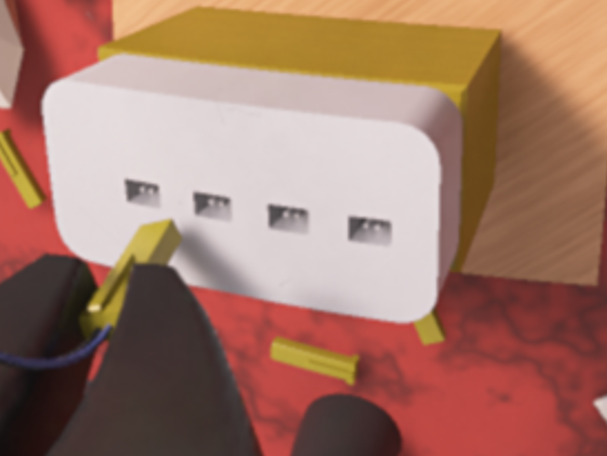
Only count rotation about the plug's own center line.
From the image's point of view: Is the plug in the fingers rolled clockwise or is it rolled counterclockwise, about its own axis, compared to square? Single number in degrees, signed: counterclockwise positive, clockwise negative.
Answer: 17
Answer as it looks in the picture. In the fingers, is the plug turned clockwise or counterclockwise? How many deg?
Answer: Counterclockwise, 17°
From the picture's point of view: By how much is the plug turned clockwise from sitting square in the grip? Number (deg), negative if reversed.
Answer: -17
